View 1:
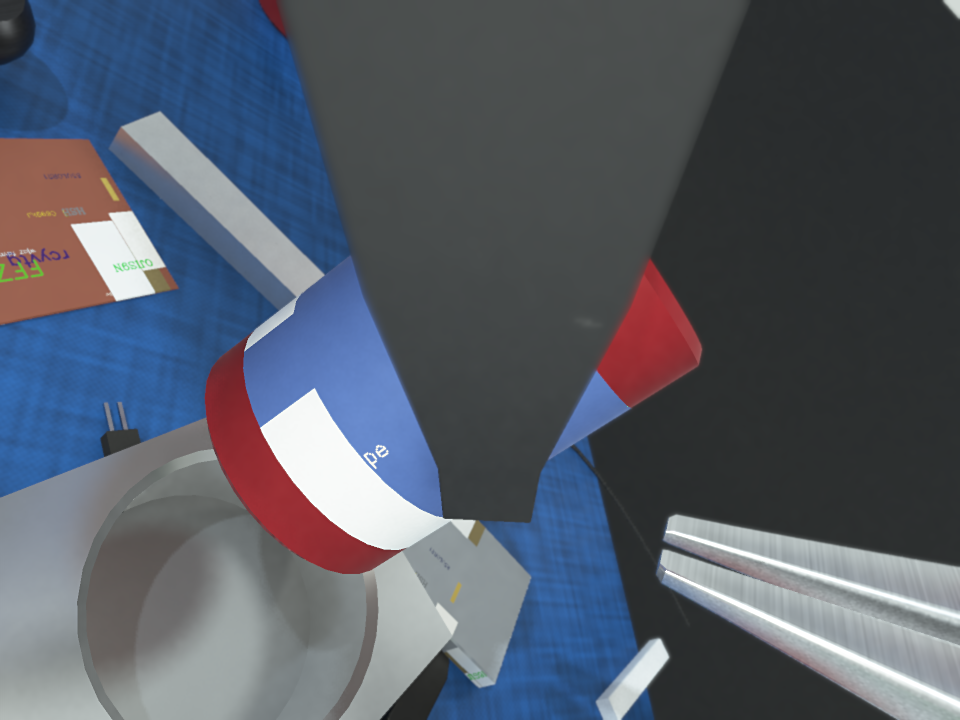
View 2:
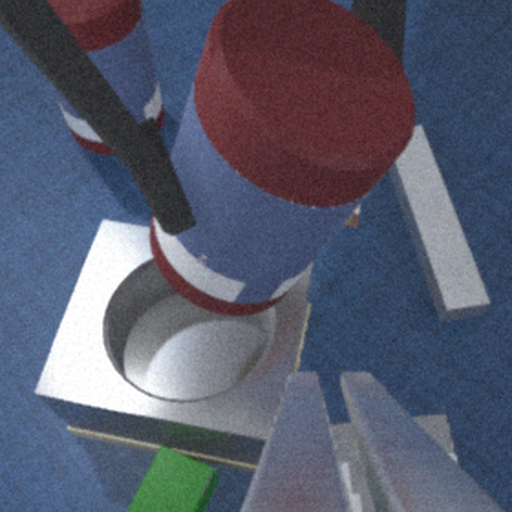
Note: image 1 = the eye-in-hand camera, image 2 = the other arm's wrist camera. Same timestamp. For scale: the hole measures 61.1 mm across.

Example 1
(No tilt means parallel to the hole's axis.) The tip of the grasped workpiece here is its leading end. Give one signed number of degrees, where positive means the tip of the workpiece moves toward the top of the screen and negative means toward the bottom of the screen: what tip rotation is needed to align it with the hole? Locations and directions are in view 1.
3

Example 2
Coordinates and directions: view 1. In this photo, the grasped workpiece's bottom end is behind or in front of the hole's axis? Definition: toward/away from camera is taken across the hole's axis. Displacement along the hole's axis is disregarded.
Behind

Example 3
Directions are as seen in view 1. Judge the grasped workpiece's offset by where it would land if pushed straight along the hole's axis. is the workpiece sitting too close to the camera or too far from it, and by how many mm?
too far from the camera, 10.6 mm

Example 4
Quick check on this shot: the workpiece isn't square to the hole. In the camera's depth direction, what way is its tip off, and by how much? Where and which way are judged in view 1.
Toward the camera, 21°

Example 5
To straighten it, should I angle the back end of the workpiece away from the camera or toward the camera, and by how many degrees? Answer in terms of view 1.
Toward the camera, 21 degrees
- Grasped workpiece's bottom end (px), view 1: (303, 459)
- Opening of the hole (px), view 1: (252, 592)
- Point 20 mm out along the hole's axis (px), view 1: (303, 567)
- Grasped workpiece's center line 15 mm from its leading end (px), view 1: (359, 420)
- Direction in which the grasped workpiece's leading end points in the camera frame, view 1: [-0.80, 0.55, 0.23]
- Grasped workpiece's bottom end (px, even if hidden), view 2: (223, 250)
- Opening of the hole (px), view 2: (188, 321)
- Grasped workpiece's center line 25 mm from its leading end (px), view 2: (247, 206)
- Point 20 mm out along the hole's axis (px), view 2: (180, 292)
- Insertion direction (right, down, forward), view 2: [0.02, 0.39, 0.92]
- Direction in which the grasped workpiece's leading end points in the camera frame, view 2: [-0.34, 0.33, 0.88]
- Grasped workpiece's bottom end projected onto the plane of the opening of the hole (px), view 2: (228, 285)
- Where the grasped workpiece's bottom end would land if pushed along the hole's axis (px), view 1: (250, 495)

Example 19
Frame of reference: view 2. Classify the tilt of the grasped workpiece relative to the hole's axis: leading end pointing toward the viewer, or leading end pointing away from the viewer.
Away

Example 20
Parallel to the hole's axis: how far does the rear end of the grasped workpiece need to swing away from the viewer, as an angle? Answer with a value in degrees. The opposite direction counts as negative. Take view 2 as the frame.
6
